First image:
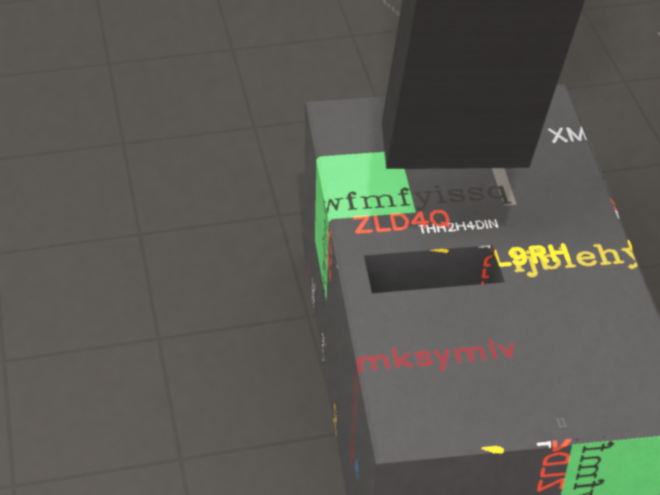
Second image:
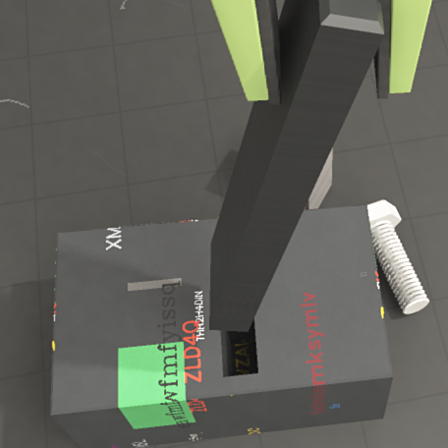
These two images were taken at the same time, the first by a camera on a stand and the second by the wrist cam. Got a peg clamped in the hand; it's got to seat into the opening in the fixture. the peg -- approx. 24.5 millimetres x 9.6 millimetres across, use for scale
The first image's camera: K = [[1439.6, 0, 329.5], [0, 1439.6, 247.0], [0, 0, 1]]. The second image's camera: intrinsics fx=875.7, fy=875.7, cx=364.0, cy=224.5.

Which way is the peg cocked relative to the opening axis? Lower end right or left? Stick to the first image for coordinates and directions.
left
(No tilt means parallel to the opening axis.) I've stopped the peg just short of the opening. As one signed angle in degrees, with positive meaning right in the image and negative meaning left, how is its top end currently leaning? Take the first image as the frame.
5°
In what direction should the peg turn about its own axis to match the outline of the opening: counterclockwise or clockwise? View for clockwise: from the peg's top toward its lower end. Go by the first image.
counterclockwise
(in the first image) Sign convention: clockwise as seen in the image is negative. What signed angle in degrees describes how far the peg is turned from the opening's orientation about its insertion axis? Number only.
-4
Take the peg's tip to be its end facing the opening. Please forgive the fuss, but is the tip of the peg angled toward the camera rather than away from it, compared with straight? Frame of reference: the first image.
No
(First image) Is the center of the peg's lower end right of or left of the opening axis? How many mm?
right, 1 mm
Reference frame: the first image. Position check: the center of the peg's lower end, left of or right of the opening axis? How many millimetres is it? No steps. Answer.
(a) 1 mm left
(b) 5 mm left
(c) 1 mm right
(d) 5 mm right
c
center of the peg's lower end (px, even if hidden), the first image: (454, 149)
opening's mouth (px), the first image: (433, 268)
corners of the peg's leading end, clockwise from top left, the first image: (388, 132), (514, 131), (520, 166), (391, 167)
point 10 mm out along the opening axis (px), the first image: (437, 229)
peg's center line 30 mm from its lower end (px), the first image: (482, 36)
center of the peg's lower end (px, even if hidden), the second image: (228, 288)
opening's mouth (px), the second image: (238, 333)
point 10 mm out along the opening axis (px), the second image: (235, 320)
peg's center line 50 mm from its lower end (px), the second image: (266, 186)
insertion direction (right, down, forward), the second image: [-0.05, 0.47, 0.88]
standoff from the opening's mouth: 29 mm
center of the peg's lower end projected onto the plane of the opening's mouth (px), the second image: (237, 329)
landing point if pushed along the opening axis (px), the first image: (441, 267)
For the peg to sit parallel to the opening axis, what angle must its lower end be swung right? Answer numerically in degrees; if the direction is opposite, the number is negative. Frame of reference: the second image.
14
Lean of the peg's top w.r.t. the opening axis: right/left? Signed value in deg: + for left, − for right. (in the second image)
-14
